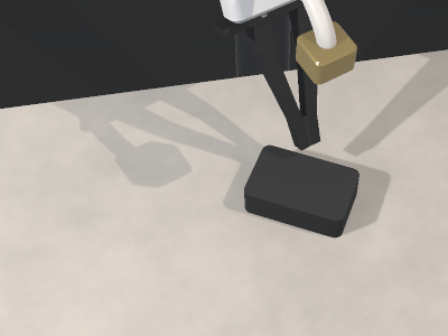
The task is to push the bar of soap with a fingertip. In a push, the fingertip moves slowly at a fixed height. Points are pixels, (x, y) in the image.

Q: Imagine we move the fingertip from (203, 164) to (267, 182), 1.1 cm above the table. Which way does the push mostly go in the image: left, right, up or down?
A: right

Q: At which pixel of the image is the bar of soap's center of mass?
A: (301, 190)

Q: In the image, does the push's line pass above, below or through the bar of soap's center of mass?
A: Through it

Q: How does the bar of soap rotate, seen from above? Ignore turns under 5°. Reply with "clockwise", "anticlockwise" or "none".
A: none
